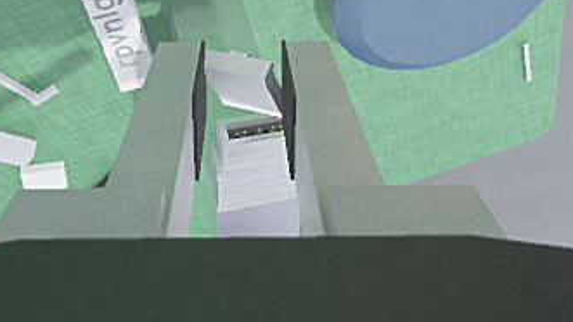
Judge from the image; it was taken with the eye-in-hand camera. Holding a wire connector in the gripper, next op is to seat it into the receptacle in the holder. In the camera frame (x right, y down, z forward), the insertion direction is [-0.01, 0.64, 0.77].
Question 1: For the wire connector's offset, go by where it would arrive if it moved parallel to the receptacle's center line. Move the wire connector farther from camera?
No
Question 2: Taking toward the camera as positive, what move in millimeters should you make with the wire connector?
1.4 mm
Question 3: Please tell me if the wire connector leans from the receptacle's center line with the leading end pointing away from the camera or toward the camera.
Away
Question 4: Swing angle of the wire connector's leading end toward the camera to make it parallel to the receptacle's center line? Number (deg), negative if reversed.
+8
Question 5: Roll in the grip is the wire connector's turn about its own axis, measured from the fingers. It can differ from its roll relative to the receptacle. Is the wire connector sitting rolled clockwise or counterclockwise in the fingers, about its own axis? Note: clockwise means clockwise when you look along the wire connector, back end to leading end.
Clockwise
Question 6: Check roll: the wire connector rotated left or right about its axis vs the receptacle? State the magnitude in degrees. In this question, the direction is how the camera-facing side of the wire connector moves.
Left, 36°
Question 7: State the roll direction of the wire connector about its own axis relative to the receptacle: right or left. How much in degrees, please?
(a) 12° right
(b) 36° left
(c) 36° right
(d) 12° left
b
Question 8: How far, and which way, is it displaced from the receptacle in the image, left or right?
1.3 mm left
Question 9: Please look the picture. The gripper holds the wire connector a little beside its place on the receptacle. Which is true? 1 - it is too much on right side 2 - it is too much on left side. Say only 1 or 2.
2
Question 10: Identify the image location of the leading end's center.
[255, 103]
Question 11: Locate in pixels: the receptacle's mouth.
[259, 126]
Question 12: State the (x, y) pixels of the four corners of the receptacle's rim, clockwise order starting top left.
[225, 124], [288, 113], [293, 128], [229, 140]
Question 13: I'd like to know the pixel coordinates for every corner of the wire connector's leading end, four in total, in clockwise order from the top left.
[230, 90], [288, 102], [282, 117], [224, 104]
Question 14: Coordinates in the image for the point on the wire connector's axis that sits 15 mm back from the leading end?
[239, 74]
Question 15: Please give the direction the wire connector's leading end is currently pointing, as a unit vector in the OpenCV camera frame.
[0.29, 0.52, 0.81]
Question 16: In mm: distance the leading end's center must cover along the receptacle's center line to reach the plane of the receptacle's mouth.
8.2 mm
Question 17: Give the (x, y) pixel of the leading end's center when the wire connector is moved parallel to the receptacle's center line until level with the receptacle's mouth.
[254, 122]
